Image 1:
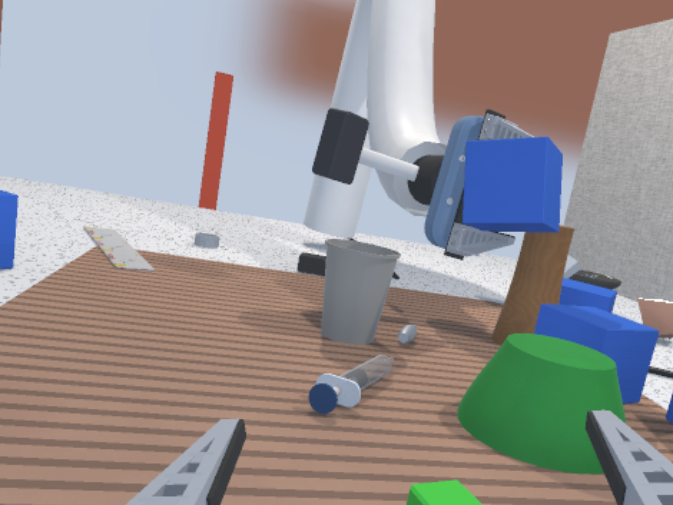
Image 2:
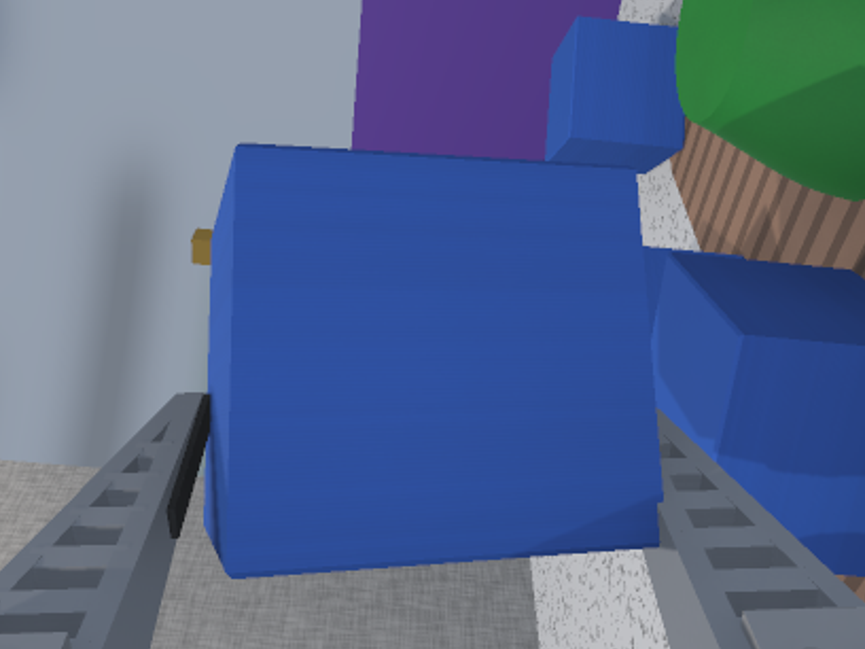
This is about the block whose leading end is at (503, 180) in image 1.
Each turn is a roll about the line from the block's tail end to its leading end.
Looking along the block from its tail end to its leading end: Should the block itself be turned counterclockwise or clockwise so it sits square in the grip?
counterclockwise
